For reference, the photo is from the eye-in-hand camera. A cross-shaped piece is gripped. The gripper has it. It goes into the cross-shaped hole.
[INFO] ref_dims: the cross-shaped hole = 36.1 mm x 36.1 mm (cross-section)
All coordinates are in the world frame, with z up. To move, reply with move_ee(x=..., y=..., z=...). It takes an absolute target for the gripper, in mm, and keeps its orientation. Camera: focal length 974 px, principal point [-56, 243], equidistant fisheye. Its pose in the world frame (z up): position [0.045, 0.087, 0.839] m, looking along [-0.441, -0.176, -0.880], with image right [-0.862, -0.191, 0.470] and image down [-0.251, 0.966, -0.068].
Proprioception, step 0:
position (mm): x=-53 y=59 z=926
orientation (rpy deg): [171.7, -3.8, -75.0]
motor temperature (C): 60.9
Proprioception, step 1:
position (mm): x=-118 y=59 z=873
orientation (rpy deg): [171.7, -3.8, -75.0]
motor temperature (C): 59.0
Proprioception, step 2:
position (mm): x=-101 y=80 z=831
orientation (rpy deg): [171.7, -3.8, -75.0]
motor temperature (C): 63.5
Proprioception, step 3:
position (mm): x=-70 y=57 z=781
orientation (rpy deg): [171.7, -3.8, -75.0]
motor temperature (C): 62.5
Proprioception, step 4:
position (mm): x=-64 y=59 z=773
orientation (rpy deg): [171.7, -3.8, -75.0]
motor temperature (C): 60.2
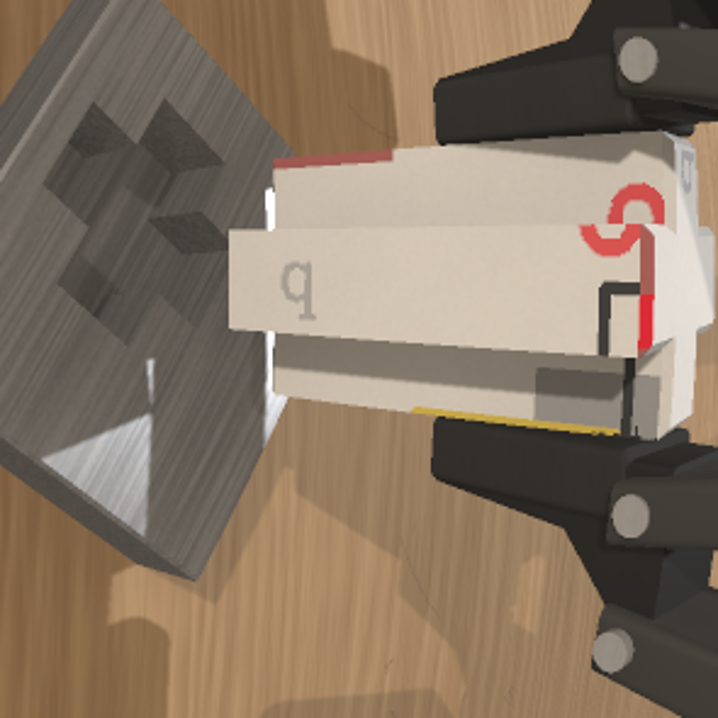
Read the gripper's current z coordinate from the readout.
773

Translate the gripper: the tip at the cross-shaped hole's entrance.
move_ee(x=-49, y=53, z=755)

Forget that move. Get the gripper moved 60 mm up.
move_ee(x=-64, y=59, z=833)
